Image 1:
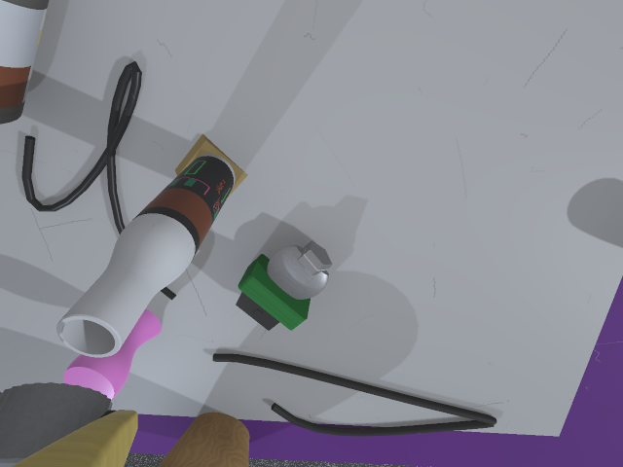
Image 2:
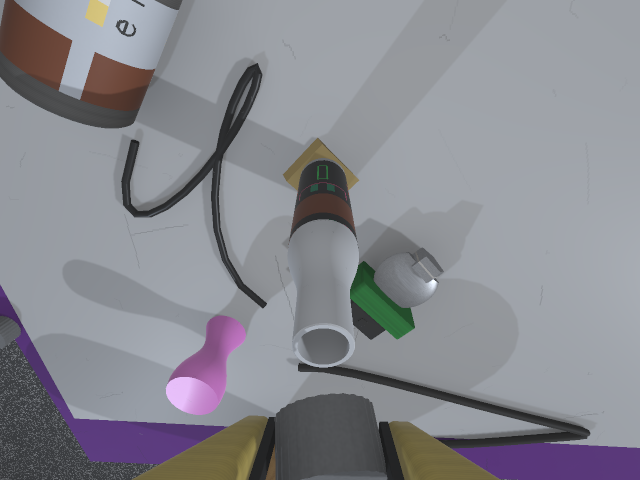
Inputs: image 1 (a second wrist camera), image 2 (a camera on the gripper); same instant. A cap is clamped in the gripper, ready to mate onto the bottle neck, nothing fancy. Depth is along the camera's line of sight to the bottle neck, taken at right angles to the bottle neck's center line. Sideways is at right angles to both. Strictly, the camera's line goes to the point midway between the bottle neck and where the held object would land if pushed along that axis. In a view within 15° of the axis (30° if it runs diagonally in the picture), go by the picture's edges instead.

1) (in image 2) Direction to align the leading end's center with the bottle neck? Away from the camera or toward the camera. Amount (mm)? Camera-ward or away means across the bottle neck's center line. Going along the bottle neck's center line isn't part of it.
Toward, 4.7 mm
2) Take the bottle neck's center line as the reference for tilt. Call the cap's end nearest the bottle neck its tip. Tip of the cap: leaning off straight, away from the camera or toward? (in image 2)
Toward
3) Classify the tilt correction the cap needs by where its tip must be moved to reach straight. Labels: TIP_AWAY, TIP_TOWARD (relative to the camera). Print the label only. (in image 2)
TIP_AWAY
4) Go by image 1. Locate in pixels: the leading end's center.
(58, 402)
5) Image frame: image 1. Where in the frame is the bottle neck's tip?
(88, 337)
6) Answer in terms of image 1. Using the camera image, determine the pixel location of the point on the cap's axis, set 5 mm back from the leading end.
(47, 427)
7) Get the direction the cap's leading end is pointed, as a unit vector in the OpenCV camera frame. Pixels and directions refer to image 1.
[-0.11, -0.69, 0.72]
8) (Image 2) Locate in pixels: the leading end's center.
(324, 413)
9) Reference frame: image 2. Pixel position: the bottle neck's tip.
(323, 347)
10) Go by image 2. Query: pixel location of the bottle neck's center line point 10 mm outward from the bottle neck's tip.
(323, 382)
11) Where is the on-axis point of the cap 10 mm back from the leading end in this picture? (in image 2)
(330, 467)
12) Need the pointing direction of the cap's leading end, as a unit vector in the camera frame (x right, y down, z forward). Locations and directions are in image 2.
[-0.11, -0.69, 0.72]
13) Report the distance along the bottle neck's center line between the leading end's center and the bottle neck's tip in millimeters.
14.4 mm
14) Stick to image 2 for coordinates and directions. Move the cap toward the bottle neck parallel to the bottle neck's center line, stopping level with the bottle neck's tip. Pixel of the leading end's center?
(324, 360)
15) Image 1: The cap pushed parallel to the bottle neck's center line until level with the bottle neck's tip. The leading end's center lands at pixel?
(95, 350)
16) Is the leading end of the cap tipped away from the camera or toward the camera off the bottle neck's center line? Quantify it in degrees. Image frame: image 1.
Toward, 5.7°
